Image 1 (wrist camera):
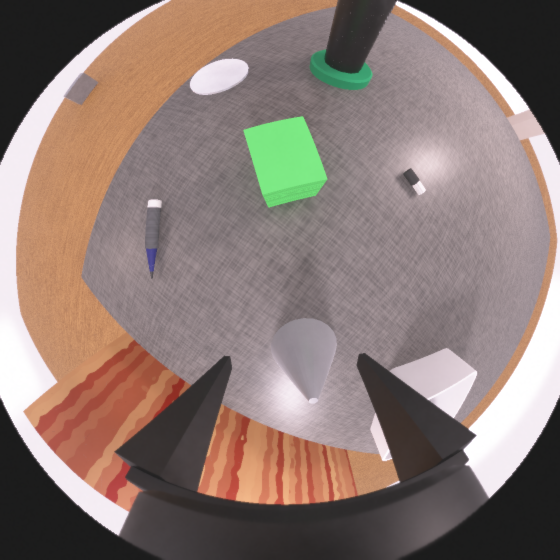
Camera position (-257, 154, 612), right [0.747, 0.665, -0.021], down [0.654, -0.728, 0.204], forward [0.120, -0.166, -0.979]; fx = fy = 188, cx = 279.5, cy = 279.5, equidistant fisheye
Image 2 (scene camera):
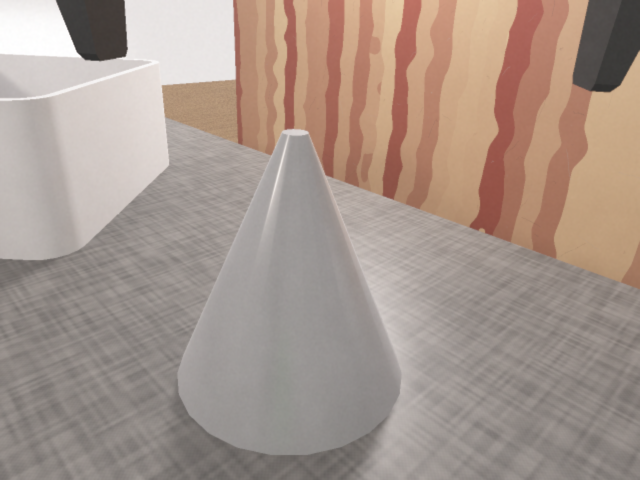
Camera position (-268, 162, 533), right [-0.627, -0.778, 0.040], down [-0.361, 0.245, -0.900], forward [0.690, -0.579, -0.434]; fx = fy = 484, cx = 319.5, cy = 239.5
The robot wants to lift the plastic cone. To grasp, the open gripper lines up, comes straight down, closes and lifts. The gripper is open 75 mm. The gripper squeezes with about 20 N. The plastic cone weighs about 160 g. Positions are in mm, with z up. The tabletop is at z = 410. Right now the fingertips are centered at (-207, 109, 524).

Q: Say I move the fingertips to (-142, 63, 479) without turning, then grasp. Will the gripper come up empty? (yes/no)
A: yes

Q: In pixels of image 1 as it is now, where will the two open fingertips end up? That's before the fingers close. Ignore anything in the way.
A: (269, 397) and (344, 393)

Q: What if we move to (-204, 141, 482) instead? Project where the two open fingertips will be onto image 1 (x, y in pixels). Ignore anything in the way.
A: (273, 304) and (370, 302)

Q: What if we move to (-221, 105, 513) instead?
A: (214, 342) and (334, 343)

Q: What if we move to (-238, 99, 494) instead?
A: (201, 318) and (305, 320)
